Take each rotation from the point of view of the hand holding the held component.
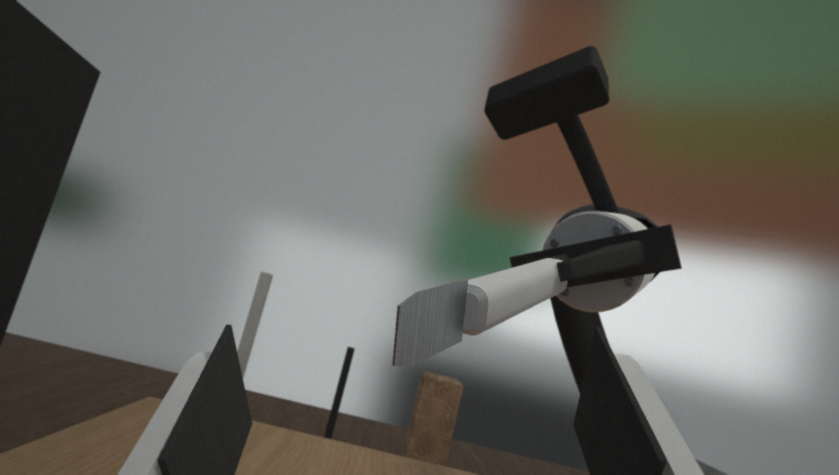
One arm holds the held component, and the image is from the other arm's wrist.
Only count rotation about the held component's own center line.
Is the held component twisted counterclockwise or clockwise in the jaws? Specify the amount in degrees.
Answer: counterclockwise, 20 degrees
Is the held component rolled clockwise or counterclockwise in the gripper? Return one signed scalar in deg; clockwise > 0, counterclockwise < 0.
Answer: -20
